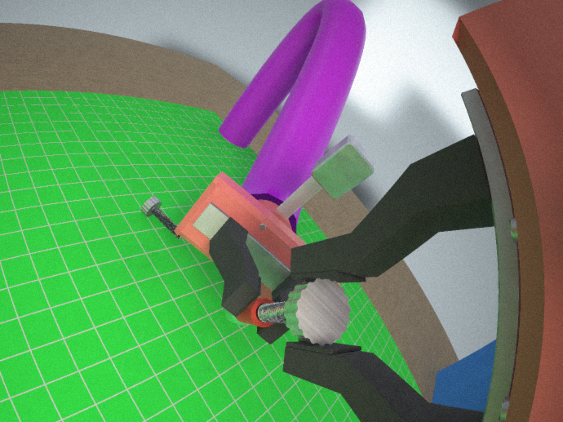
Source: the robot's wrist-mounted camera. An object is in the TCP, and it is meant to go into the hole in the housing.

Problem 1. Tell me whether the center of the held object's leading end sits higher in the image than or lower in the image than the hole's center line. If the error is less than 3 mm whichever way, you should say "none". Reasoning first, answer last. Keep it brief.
Tip at x=265, y=312, hole at x=264, y=312
Gap along the axis ≈ 1.3 mm
Pushed straight in, it lands at x=264, y=312
Its miss has a component of 0.1 px down in the image
Scale that way ≈ 1.91 px/mm
Offset = 0.1 / 1.91 = 0.1 mm
=> none
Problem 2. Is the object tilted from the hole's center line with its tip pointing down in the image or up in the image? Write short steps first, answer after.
Tip at x=265, y=312
50 mm back along its center line: x=316, y=311
If it were straight, that would be at x=315, y=317
The difference has a component of 5.9 px up in the image
At about 2.73 px/mm, that's 5.9 / 2.73 = 2.2 mm
Its tail end leans asin(2.2 / 50) = 3° that way, so its tip points down in the image
=> down
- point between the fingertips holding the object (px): x=305, y=311
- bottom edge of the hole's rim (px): x=263, y=322
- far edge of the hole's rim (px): x=273, y=313
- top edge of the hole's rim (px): x=265, y=302
